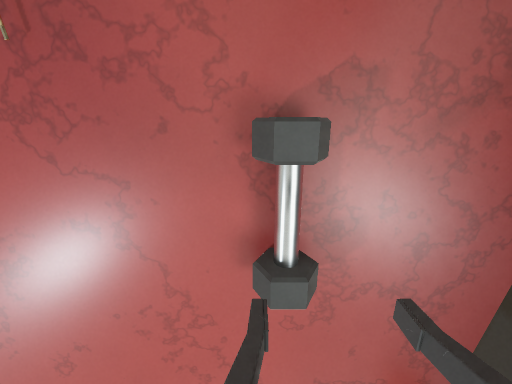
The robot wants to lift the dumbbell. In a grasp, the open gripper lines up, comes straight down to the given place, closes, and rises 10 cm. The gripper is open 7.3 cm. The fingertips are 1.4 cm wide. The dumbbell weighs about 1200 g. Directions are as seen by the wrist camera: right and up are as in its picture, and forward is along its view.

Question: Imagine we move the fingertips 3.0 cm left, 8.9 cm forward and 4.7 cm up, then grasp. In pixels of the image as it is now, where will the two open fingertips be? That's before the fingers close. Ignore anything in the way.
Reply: (230, 212) and (307, 212)

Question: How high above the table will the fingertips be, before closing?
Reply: 2.2 cm

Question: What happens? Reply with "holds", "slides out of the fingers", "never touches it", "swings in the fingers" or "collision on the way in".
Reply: holds

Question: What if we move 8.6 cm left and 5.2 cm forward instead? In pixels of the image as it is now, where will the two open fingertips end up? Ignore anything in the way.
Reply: (155, 275) and (247, 275)

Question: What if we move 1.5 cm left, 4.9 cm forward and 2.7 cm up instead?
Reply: (244, 242) and (338, 241)

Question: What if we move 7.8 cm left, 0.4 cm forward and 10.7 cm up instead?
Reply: (134, 123) and (258, 123)
